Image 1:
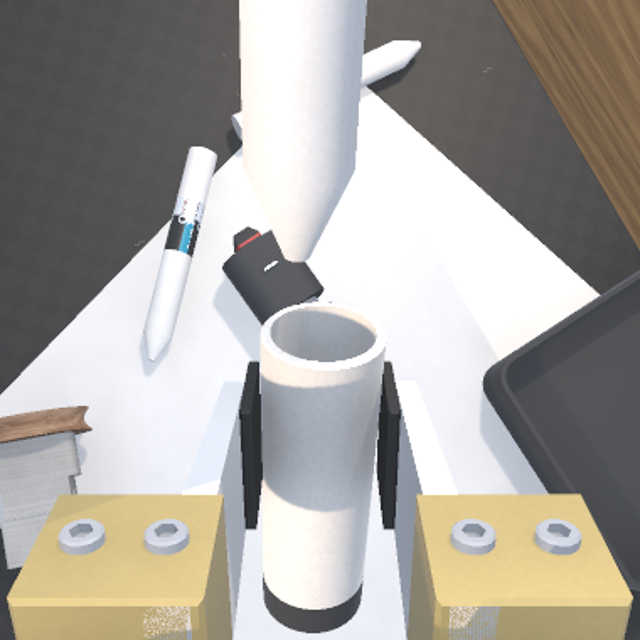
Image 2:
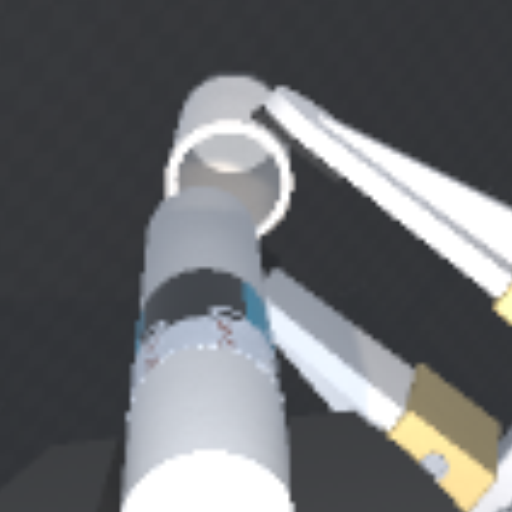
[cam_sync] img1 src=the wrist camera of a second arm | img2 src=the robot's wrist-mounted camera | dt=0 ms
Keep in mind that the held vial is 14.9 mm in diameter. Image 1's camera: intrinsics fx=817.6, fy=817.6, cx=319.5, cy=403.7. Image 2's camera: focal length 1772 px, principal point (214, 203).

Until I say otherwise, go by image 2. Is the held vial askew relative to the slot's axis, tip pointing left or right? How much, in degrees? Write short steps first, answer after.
Tip at (201, 216)
50 mm back along its center line: (203, 315)
If it were straight, that would be at (188, 307)
The difference has a component of 15.2 px right
At about 8.67 px/mm, that's 15.2 / 8.67 = 1.8 mm
Its back end leans asin(1.8 / 50) = 2° that way, so its tip points left
So: 2° left

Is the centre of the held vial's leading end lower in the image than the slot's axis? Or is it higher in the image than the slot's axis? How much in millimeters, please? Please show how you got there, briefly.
Tip at (201, 216), slot at (228, 183)
Gap along the axis ≈ 11.7 mm
Pushed straight in, it lands at (203, 199)
Its miss has a component of 16.1 px down in the image
Scale that way ≈ 6.51 px/mm
Offset = 16.1 / 6.51 = 2.5 mm
So: 2.5 mm lower

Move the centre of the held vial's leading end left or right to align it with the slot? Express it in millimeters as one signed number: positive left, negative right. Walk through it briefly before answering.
Tip at (201, 216), slot at (228, 183)
Gap along the axis ≈ 11.7 mm
Pushed straight in, it lands at (203, 199)
Its miss has a component of 25.0 px left
Scale that way ≈ 6.71 px/mm
Offset = 25.0 / 6.71 = 3.7 mm
So: -3.7

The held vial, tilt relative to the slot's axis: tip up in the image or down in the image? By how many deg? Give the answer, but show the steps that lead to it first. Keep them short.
Tip at (201, 216)
50 mm back along its center line: (203, 315)
If it were straight, that would be at (188, 307)
The difference has a component of 8.2 px down in the image
At about 8.3 px/mm, that's 8.2 / 8.3 = 1.0 mm
Its back end leans asin(1.0 / 50) = 1° that way, so its tip points up in the image
So: 1° up
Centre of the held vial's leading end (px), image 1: (297, 255)
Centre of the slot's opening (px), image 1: (323, 332)
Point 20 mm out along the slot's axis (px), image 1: (329, 205)
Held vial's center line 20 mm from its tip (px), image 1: (300, 115)
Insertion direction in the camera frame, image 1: [-0.03, 0.80, 0.59]
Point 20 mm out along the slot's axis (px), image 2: (226, 211)
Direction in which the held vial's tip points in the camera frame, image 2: [-0.01, -0.22, 0.97]
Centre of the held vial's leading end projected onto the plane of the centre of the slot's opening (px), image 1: (295, 326)

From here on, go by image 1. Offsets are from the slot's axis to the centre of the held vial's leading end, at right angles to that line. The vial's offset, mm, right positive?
-4.2 mm

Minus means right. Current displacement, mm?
4.2 mm

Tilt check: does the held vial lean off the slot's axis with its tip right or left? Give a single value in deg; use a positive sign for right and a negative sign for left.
0

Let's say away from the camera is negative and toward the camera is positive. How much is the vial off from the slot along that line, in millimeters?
-1.5 mm

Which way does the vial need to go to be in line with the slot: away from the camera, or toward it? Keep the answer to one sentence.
It needs to go toward the camera.
